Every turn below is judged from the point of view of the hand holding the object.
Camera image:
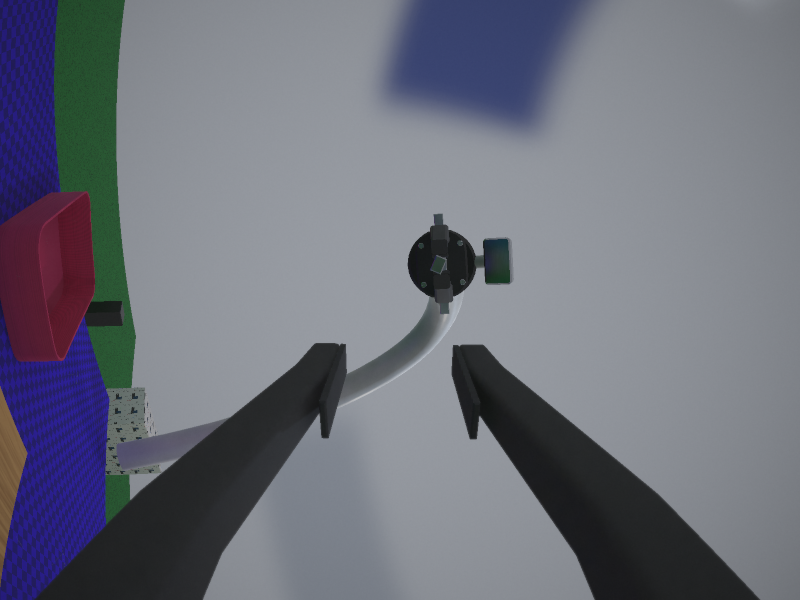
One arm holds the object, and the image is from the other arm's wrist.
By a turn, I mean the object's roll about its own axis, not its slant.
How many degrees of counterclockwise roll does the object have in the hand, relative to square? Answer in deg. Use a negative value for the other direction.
26.6
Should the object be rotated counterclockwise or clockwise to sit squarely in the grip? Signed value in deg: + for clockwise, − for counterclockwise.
26.6
